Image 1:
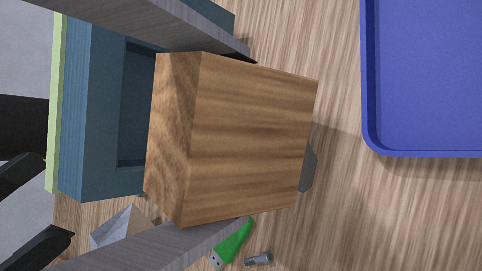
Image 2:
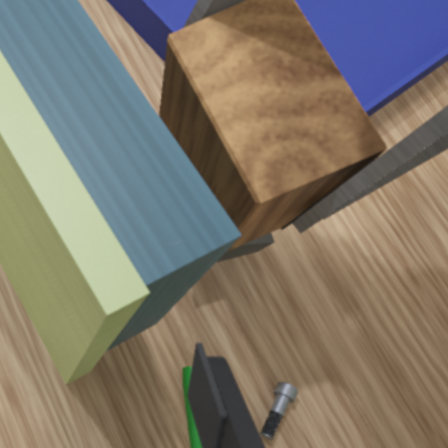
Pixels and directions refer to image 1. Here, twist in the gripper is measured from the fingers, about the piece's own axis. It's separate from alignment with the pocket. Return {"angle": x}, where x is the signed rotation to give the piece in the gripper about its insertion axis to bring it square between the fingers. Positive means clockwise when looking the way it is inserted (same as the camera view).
{"angle": -2}

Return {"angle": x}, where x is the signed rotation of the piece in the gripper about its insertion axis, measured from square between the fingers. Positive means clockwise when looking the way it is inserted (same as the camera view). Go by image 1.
{"angle": 2}

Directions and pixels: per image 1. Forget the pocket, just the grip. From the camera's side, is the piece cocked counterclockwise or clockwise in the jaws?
clockwise

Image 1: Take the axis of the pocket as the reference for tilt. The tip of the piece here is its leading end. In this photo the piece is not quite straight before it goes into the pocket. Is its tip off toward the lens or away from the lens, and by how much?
Away from the lens, 13°

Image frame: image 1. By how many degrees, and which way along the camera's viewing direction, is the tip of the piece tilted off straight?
13° away from the camera

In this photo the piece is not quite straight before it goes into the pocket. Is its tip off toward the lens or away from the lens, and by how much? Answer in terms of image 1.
Away from the lens, 13°

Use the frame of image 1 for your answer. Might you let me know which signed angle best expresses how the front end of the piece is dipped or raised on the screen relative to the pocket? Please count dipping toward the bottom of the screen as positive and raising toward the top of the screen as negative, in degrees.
-7°

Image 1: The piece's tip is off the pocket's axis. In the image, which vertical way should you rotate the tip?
Down

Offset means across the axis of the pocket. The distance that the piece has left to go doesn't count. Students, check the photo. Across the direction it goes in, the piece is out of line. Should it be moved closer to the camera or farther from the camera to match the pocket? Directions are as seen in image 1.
Farther

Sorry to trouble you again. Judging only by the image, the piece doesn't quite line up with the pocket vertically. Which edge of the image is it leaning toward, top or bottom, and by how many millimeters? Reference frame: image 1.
Bottom, 6.3 mm

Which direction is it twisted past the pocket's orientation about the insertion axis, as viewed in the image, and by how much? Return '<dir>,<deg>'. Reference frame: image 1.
counterclockwise,2
